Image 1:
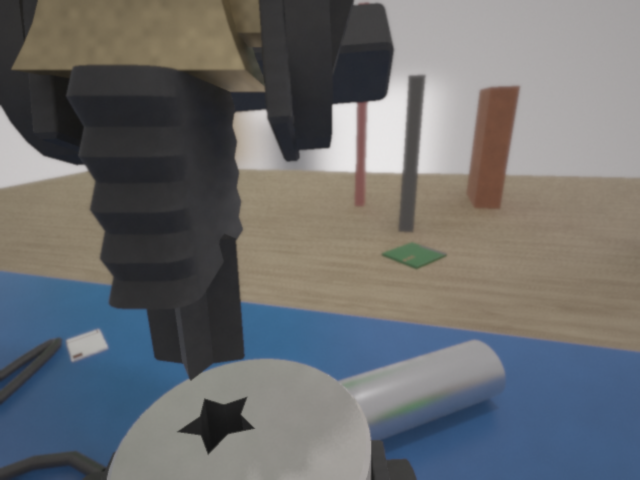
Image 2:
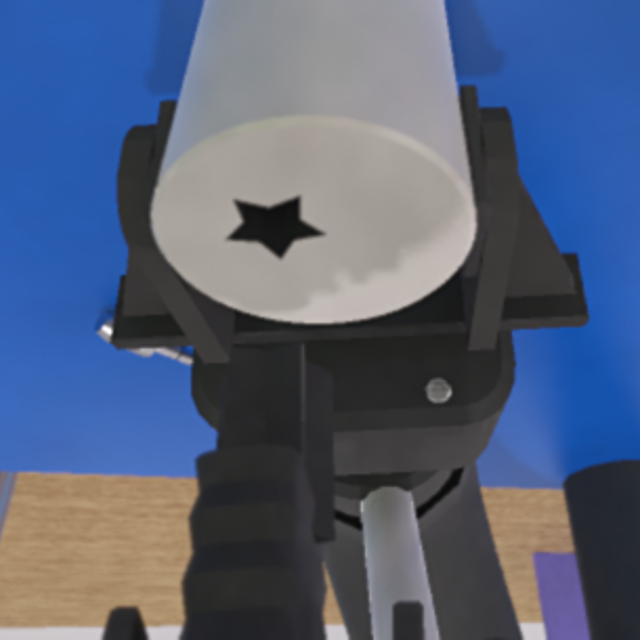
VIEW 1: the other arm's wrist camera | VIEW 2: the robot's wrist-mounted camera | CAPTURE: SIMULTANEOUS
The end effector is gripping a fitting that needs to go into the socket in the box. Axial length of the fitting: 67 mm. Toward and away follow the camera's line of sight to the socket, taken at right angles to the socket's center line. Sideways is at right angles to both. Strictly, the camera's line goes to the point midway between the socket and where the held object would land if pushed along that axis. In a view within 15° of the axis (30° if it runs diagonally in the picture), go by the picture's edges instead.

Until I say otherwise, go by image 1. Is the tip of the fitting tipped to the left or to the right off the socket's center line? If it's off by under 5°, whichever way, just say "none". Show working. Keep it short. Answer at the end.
Tip at [204, 351]
30 mm back along its center line: [180, 142]
If it were straight, that would be at [173, 142]
The difference has a component of 6.9 px to the right
At about 8.61 px/mm, that's 6.9 / 8.61 = 0.8 mm
Its tail end leans asin(0.8 / 30) = 2° that way, so its tip points to the left
Answer: none

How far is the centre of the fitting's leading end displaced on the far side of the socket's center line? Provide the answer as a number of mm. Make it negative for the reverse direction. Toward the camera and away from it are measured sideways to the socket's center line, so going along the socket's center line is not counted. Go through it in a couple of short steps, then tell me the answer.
Image 1: tip at [204, 351], socket at [218, 420]
Image 2: tip at [274, 366], socket at [273, 226]
Let g be the gap along the axis, d the offset away from image 1's camera, and s the offset to the right in image 1
s ≈ -0.7 mm
In image 1 it looks 9.7 mm out along the axis: 0.75 g + 0.66 d = 9.7
In image 2 it looks 15.8 mm out along the axis: 0.78 g - 0.54 d - 0.33 s = 15.8
Solving: g = 16.9 mm, d = -4.5 mm
Answer: -4.5

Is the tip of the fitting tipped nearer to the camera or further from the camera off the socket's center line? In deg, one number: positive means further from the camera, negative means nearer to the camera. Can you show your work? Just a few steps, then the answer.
If it were straight, the fitting would be seen about 58° from end-on
It's seen about 56° from end-on
Its tail end leans 58 - 56 = 2° nearer to the camera, so its tip points further from the camera
Answer: +2
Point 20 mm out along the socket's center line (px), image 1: [204, 318]
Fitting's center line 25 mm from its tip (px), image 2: [264, 619]
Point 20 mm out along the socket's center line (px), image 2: [258, 371]
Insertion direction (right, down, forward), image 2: [-0.03, -0.70, 0.72]
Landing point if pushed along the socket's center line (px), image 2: [284, 248]
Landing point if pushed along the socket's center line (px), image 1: [217, 441]
